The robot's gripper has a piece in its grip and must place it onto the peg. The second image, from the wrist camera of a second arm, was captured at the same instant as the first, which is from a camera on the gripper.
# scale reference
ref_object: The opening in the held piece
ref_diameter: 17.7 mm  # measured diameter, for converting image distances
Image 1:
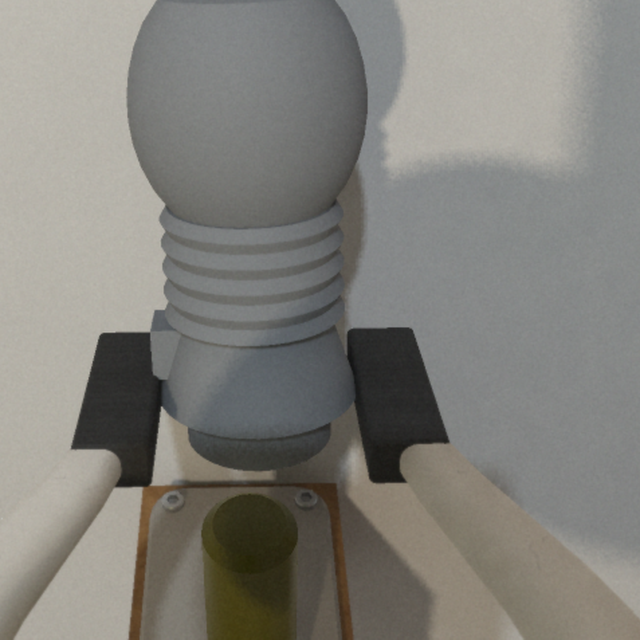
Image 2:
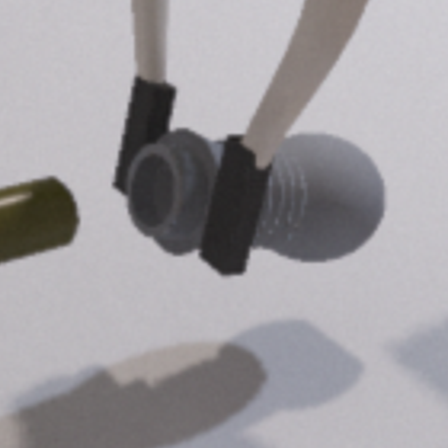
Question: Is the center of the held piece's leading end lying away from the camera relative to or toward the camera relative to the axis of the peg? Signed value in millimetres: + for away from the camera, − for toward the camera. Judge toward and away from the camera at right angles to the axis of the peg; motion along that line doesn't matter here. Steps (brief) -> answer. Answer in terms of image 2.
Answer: Image 2: leading end at (152, 190), peg at (66, 209)
Image 1: leading end at (259, 432), peg at (249, 523)
Let g be the gap along the axis, d the offset away from image 2's camera, and s the offset downward in image 2
s ≈ 0.8 mm
In image 2 it looks 21.0 mm out along the axis: 0.92 g - 0.4 d = 21.0
In image 1 it looks 1.9 mm across the axis (right is positive): -0.85 d + 0.52 s = 1.9
Solving: g = 22.1 mm, d = -1.7 mm
=> -1.7
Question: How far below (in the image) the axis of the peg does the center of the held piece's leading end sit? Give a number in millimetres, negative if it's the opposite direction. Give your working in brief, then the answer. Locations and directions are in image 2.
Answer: Leading end at (152, 190), peg at (66, 209)
Gap along the axis ≈ 22.2 mm
Pushed straight on, it lands at (70, 211)
Its miss has a component of 3.5 px down in the image
Scale that way ≈ 4.32 px/mm
Offset = 3.5 / 4.32 = 0.8 mm
=> 0.8
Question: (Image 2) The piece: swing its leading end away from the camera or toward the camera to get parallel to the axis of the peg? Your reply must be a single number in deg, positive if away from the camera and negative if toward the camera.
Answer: 10
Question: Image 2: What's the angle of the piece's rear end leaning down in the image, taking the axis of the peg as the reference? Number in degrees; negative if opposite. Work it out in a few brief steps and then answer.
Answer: Leading end at (152, 190)
50 mm back along its center line: (301, 197)
If it were straight, that would be at (315, 148)
The difference has a component of 43.8 px down in the image
At about 3.76 px/mm, that's 43.8 / 3.76 = 11.6 mm
Its rear end leans asin(11.6 / 50) = 13° that way, so its leading end points up in the image
=> 13
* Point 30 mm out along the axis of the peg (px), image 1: (247, 396)
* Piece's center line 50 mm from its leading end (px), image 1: (248, 130)
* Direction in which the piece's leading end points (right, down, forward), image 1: [0.04, 0.97, 0.25]
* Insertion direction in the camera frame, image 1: [0.02, 0.86, 0.51]
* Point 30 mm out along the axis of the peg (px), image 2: (175, 181)
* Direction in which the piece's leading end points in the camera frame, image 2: [-0.76, -0.04, -0.65]
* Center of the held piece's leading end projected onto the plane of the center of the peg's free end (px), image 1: (260, 524)
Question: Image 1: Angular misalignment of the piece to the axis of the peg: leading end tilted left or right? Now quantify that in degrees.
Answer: Right, 1°
